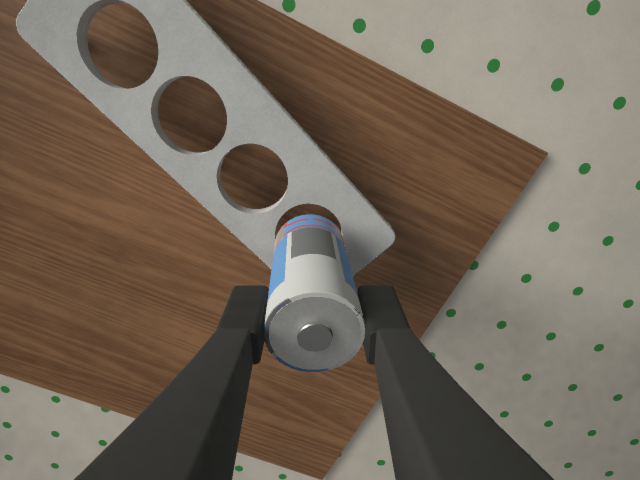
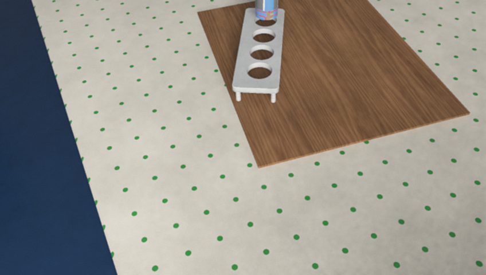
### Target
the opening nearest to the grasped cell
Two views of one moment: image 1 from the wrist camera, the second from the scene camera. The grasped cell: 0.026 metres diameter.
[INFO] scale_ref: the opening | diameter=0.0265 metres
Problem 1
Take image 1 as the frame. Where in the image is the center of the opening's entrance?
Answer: [308, 236]
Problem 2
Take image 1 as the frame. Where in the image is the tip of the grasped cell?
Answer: [309, 245]
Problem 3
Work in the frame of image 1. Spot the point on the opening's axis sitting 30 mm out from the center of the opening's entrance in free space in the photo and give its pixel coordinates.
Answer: [307, 271]
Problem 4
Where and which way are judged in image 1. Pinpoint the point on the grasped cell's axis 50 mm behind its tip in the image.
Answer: [314, 335]
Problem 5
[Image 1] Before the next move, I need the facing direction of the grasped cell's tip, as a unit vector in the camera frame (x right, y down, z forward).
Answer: [-0.03, -0.42, 0.91]
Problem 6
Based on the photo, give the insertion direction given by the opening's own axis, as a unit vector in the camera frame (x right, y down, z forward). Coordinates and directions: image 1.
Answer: [0.01, -0.36, 0.93]
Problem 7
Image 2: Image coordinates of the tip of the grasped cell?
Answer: [266, 14]
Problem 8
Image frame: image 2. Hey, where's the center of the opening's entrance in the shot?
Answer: [265, 20]
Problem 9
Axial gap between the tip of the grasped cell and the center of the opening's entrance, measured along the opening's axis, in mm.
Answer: 6.4 mm
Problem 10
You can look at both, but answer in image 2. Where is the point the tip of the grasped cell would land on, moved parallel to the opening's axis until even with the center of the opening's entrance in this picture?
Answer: [266, 19]
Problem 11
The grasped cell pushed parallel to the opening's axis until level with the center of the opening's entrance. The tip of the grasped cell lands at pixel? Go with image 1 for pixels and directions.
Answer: [309, 239]
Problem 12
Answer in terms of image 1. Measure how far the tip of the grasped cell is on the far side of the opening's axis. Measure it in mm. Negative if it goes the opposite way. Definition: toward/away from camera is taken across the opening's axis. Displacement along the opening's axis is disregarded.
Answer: 1.5
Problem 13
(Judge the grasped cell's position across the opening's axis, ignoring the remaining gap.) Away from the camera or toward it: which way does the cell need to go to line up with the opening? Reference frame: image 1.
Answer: toward
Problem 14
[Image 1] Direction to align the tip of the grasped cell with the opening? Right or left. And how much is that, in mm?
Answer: Left, 0.4 mm
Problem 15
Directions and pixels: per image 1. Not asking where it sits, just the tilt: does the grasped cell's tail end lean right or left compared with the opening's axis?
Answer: Right
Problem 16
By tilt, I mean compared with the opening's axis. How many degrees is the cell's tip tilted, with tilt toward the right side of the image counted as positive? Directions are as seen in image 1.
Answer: -2°
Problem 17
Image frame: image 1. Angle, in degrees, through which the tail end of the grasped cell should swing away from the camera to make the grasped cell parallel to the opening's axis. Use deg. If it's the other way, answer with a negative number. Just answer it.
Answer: -4
